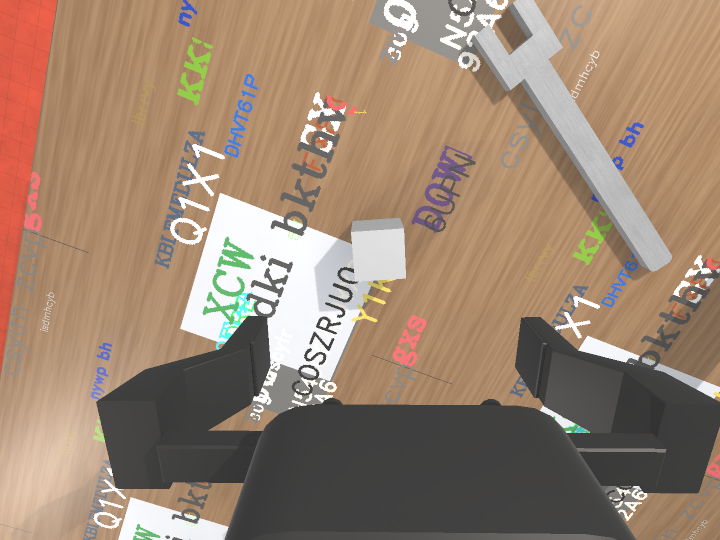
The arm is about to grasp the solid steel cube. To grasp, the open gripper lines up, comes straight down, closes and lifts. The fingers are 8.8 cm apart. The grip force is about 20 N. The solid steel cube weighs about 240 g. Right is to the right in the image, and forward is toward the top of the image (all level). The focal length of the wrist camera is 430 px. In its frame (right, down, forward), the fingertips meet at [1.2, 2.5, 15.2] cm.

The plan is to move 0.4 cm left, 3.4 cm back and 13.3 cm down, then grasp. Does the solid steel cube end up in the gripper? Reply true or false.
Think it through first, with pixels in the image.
Open fingertips: [307, 293] and [438, 293]
Their height above the table: 0.8 cm
Way in: clear.
Between the pads: nothing. They close 0.7 cm to the side of it.
Answer: false
